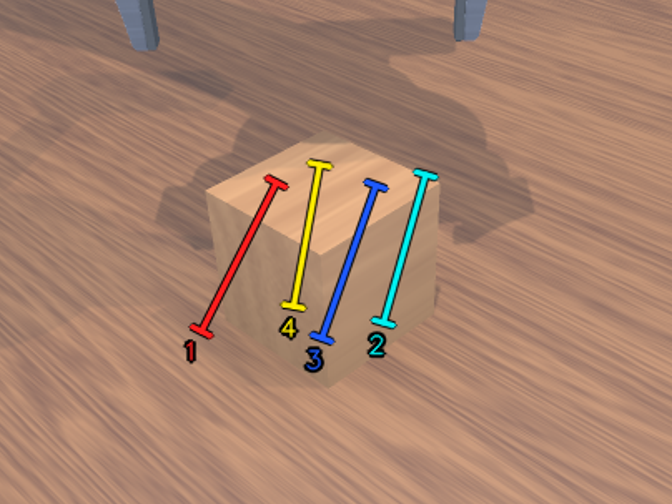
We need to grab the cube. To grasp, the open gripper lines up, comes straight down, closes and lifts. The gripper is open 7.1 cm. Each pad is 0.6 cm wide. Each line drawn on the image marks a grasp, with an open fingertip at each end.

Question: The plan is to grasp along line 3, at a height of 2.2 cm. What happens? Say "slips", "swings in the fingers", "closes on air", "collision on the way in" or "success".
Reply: success
